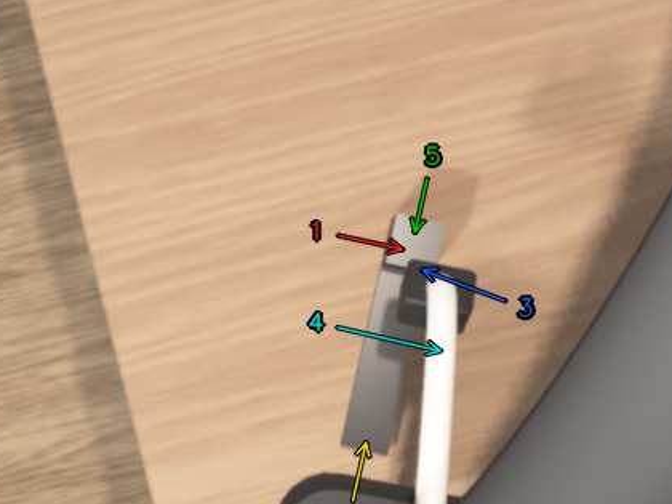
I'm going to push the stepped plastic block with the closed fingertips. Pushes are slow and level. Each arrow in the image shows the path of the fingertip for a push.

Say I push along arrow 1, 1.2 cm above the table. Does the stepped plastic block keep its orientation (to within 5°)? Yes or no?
No
